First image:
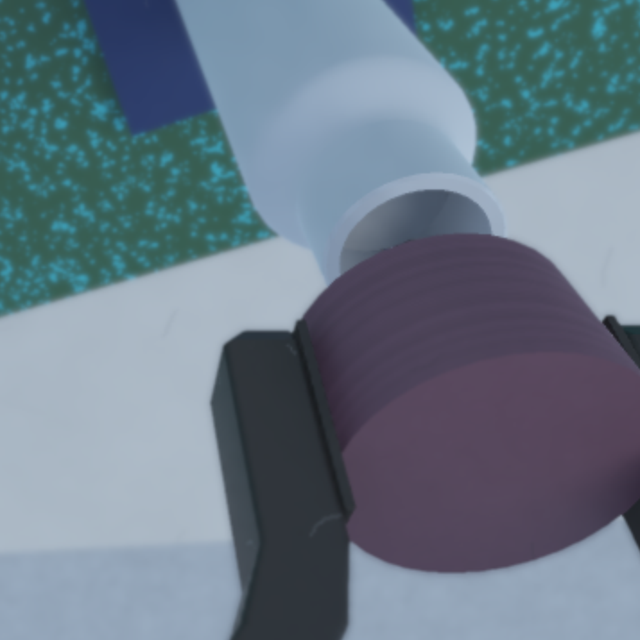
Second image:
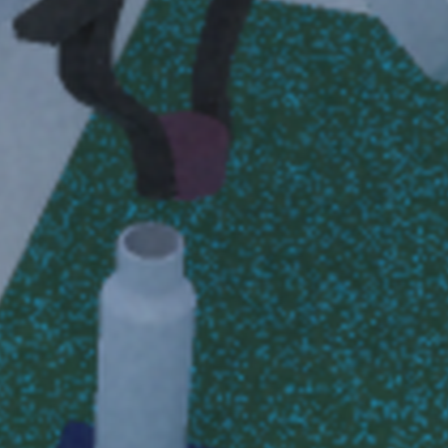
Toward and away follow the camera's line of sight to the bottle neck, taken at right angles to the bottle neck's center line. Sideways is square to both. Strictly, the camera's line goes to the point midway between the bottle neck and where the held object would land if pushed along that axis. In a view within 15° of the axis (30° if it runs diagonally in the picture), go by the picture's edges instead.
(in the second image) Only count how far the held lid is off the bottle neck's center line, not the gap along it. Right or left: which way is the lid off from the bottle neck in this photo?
It's off to the right.
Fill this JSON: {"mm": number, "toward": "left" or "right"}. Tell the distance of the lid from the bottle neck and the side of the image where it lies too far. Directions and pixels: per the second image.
{"mm": 7.9, "toward": "right"}
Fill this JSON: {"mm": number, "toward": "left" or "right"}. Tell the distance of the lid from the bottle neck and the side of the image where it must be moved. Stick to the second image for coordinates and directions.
{"mm": 7.9, "toward": "left"}
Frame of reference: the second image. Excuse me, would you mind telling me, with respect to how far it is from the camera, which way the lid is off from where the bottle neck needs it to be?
Too far from the camera
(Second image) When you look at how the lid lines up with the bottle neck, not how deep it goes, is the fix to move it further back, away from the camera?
No
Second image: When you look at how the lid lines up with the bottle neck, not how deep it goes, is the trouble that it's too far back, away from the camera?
Yes
